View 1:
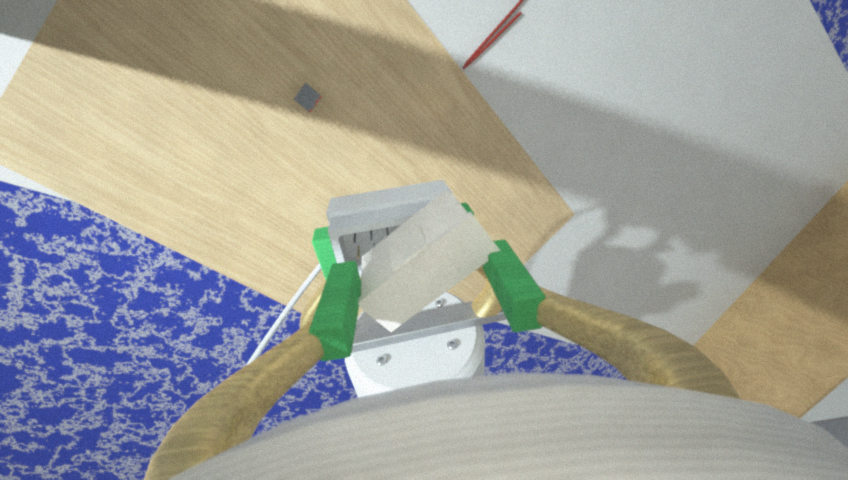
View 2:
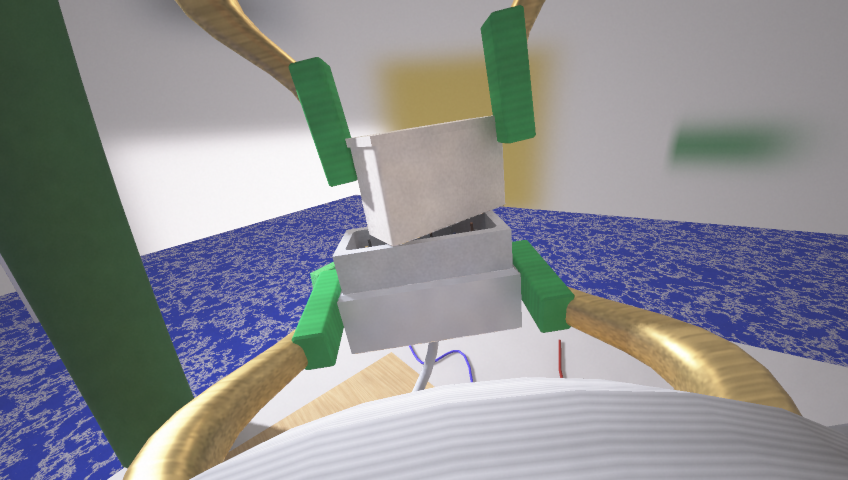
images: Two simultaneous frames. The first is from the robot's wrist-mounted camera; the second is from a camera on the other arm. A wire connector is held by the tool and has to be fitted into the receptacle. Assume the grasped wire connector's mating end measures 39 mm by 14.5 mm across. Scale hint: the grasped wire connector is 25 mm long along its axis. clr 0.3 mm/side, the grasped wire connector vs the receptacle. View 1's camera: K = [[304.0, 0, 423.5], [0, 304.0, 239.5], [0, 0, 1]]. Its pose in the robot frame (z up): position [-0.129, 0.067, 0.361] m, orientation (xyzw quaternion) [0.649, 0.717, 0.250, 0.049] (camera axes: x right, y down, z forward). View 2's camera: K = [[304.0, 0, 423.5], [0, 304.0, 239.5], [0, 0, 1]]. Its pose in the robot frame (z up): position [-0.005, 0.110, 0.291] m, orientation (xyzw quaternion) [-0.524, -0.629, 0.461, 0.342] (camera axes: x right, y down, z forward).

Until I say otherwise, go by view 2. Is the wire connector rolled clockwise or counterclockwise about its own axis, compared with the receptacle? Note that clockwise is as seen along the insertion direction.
counterclockwise
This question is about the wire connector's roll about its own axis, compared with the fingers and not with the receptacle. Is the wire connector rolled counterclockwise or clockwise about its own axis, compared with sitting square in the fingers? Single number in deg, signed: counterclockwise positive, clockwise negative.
31
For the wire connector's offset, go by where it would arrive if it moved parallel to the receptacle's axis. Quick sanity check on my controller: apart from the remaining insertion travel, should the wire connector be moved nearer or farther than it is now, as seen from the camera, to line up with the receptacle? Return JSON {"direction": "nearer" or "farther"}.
{"direction": "nearer"}
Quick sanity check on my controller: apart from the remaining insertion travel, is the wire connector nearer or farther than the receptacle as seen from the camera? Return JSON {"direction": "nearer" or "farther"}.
{"direction": "farther"}
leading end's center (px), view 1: [415, 237]
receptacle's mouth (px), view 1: [398, 244]
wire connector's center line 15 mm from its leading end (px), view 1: [422, 259]
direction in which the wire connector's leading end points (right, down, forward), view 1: [-0.17, -0.46, 0.87]
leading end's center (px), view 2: [440, 218]
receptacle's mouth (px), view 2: [419, 229]
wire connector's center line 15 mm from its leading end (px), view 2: [433, 165]
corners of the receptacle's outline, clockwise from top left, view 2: [353, 231], [483, 211], [498, 227], [344, 251]
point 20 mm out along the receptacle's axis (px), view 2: [408, 155]
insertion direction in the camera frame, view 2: [0.14, 0.92, 0.36]
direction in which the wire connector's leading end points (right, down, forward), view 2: [0.14, 0.92, 0.36]
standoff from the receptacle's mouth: 1 mm
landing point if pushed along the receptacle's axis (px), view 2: [441, 223]
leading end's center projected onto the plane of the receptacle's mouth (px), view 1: [414, 236]
